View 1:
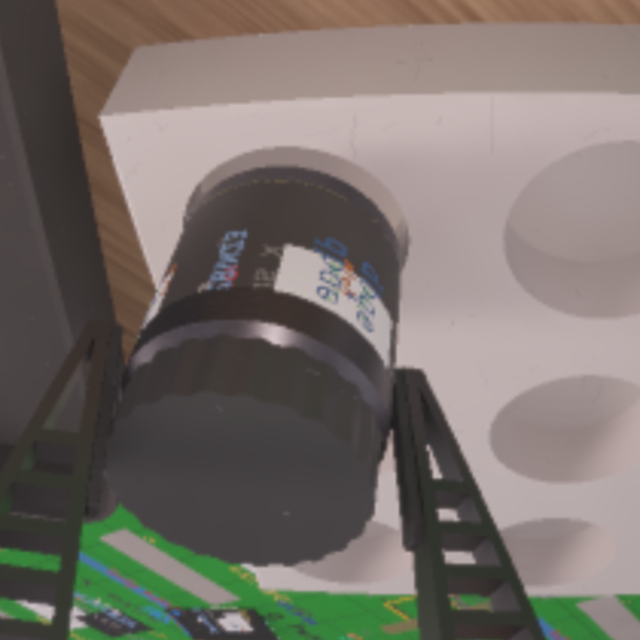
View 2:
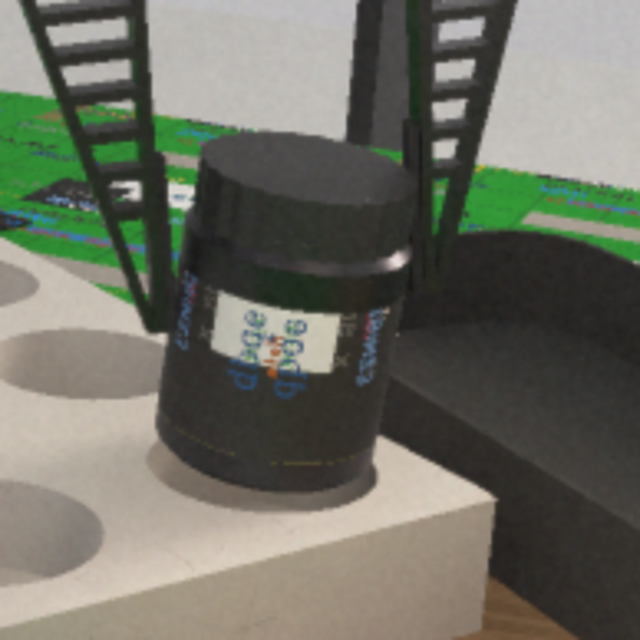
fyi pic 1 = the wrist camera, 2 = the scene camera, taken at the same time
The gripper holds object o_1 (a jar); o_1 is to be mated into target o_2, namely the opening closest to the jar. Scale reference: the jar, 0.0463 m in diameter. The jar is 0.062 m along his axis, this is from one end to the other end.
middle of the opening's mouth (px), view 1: (295, 240)
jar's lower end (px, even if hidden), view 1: (292, 256)
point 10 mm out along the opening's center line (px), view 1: (289, 272)
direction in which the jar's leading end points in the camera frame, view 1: [0.18, -0.68, 0.71]
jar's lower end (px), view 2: (262, 444)
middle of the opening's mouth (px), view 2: (262, 465)
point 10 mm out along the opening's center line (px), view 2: (265, 420)
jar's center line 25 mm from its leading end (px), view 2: (281, 335)
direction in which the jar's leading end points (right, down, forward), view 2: [-0.14, 0.93, 0.34]
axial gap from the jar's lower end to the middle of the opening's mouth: 4 mm
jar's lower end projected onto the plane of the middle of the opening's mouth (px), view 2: (261, 463)
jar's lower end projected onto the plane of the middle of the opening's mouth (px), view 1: (294, 243)

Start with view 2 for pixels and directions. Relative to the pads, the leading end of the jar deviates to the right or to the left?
left

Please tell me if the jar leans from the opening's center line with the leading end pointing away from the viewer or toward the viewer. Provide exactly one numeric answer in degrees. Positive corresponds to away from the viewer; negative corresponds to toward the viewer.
4

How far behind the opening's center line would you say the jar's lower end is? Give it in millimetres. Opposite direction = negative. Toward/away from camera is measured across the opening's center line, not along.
1

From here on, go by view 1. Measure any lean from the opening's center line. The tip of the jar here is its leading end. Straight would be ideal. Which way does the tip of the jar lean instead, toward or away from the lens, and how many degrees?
Away from the lens, 5°

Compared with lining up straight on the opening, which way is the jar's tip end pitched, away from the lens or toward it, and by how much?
Away from the lens, 5°
